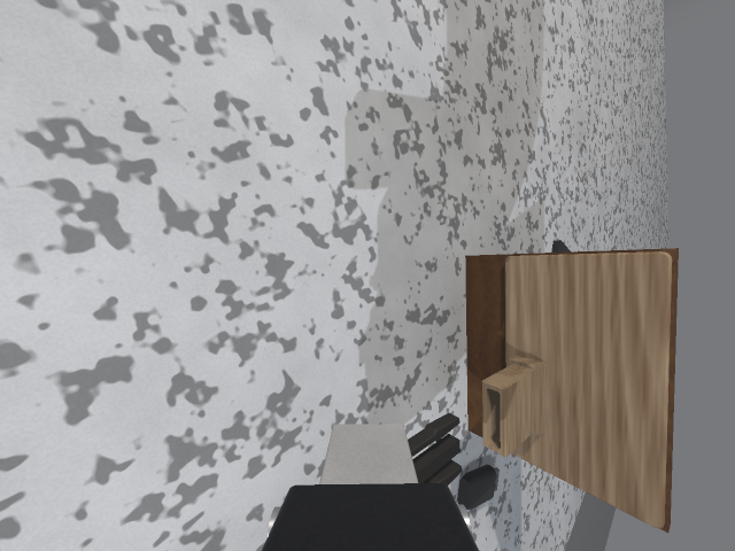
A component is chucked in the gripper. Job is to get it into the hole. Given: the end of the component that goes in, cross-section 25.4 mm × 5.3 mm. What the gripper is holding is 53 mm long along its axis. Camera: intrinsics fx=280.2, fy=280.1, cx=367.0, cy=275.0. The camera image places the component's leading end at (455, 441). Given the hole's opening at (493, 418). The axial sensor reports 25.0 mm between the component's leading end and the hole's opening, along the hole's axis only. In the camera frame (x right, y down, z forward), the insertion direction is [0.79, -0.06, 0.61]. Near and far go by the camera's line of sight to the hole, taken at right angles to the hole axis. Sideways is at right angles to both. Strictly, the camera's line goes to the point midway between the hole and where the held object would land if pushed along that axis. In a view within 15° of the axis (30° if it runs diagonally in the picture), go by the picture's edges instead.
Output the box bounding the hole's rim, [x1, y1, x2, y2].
[486, 387, 500, 450]
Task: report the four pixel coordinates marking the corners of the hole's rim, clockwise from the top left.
(486, 387), (500, 392), (500, 450), (487, 443)
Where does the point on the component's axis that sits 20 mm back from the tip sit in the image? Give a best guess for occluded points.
(421, 467)
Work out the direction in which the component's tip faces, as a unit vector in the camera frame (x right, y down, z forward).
[0.80, -0.11, 0.60]
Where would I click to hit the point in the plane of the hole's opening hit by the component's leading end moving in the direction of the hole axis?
(487, 418)
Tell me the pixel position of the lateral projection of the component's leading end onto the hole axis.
(460, 442)
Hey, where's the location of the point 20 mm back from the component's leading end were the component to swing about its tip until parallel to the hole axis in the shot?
(421, 465)
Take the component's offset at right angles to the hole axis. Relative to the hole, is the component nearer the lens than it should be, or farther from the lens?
Farther
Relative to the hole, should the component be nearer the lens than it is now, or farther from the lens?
Nearer
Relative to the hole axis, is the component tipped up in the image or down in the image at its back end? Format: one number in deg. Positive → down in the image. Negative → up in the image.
+1
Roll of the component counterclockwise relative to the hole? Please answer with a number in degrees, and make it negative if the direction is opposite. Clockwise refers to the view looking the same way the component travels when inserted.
0
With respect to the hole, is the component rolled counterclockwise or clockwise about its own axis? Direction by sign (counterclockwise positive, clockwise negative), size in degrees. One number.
0
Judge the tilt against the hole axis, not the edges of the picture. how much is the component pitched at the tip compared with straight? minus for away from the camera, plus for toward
+3°
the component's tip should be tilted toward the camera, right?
no
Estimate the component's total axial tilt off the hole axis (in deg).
3 degrees
